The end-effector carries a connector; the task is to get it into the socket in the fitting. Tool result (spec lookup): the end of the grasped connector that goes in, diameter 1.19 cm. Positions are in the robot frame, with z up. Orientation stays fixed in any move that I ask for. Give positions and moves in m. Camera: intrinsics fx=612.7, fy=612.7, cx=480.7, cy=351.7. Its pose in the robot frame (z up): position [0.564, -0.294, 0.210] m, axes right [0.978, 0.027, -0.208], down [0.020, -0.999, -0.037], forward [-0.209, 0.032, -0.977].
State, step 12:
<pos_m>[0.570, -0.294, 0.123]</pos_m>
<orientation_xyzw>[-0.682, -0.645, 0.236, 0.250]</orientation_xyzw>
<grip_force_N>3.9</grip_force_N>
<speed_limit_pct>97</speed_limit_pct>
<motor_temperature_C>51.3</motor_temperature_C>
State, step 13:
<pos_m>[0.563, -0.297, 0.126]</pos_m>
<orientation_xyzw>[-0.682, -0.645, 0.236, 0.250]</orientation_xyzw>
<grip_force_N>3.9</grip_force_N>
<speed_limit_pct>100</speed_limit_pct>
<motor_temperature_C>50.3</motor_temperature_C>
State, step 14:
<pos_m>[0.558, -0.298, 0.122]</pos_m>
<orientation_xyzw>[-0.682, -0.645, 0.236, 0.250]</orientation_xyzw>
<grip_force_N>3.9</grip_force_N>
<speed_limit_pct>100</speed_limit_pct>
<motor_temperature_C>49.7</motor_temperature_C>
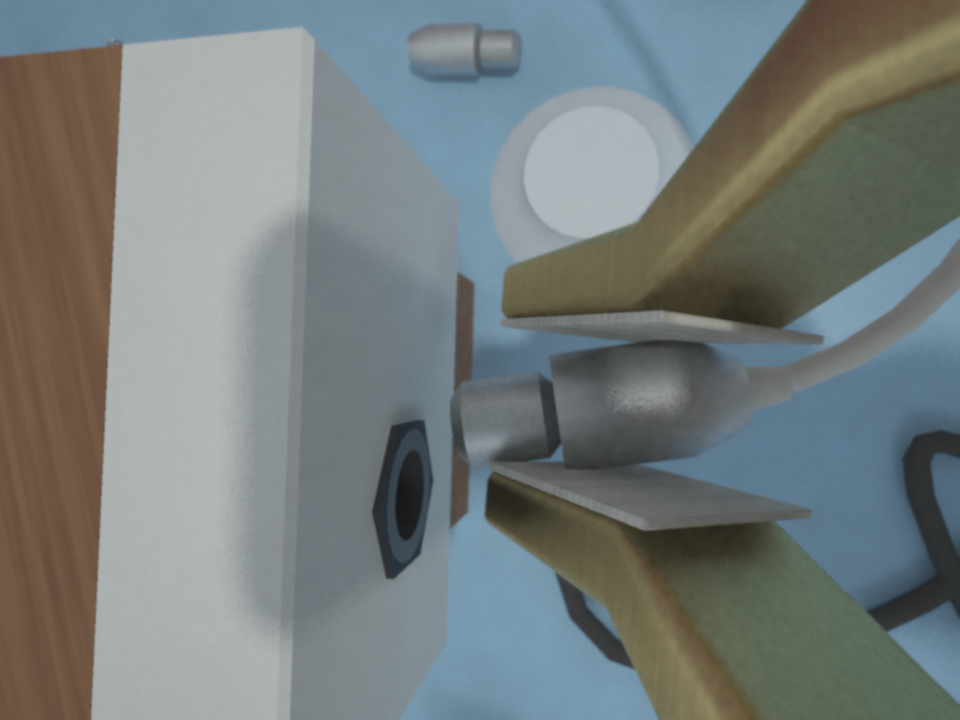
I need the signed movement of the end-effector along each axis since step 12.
[-0.012, -0.004, -0.001]

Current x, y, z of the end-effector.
[0.558, -0.298, 0.122]

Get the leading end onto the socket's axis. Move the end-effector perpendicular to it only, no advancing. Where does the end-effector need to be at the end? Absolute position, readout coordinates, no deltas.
[0.558, -0.307, 0.125]

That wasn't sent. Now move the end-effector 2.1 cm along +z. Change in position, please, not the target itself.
[0.000, 0.000, 0.021]
